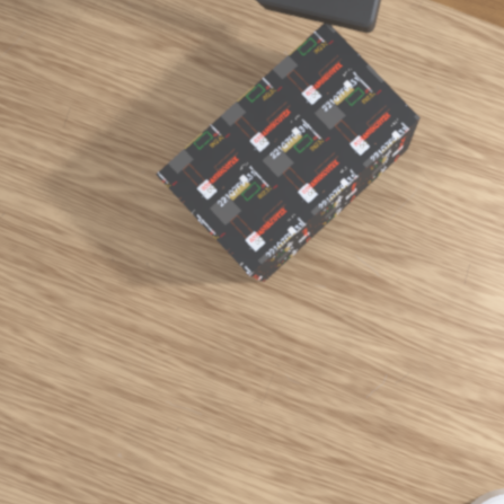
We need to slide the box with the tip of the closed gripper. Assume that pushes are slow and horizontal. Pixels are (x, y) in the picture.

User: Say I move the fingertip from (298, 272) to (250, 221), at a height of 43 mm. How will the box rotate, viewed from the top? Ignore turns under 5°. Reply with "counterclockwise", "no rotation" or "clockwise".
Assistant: clockwise
